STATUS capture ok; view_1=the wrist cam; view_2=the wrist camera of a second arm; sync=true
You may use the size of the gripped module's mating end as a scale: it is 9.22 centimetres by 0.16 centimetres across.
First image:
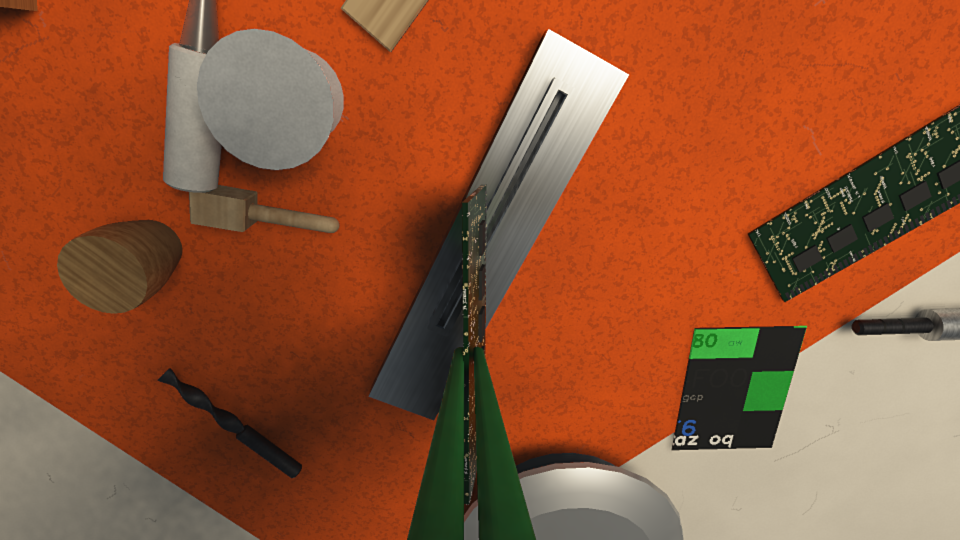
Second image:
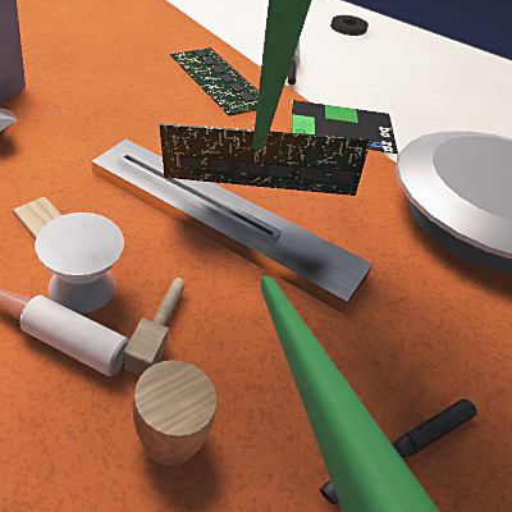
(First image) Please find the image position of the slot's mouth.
(495, 220)
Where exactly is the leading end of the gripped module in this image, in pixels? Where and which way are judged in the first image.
(483, 318)
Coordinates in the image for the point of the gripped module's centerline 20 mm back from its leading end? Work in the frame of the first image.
(474, 343)
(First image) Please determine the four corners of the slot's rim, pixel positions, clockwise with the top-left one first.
(556, 95), (563, 99), (445, 324), (438, 322)
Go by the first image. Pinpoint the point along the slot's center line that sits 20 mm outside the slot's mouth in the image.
(499, 239)
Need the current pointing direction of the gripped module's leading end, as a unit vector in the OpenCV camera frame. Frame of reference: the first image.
[0.14, -0.29, 0.95]
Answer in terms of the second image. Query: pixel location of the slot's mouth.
(193, 191)
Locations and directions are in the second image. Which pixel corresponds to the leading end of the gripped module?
(256, 185)
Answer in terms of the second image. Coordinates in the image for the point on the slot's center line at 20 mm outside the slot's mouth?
(197, 160)
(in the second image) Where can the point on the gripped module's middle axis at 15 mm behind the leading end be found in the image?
(258, 164)
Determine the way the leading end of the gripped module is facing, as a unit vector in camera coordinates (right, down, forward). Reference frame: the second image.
[0.10, 0.66, 0.74]
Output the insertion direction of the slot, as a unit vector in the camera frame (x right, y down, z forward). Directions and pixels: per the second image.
[-0.04, 0.77, 0.64]
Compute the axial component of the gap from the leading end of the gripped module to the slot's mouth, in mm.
15
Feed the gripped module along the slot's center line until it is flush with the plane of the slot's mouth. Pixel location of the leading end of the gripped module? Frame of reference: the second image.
(251, 207)
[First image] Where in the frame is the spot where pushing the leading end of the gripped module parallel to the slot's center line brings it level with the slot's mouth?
(482, 299)
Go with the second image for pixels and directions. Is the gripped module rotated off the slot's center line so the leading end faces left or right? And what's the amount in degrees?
6° right
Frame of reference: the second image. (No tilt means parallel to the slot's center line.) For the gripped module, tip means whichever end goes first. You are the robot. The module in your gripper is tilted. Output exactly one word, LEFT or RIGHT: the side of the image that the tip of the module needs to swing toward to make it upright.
LEFT
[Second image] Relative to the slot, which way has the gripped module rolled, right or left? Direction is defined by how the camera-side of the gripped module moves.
Right
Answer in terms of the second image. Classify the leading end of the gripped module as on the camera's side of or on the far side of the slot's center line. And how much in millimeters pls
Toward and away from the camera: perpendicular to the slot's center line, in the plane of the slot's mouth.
5 mm to the camera's side
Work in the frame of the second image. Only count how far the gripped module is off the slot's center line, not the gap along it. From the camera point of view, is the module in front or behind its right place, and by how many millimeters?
In front, 5 mm
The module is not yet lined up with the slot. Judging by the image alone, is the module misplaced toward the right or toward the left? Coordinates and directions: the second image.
Toward the right
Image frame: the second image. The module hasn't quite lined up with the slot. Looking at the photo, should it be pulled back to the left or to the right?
It should be pulled back to the left.
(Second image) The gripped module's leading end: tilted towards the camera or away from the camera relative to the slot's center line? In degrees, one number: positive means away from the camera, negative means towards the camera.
10
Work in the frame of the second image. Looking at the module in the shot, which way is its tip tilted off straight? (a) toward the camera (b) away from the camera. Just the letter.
b
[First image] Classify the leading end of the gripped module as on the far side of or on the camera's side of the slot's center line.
Far side
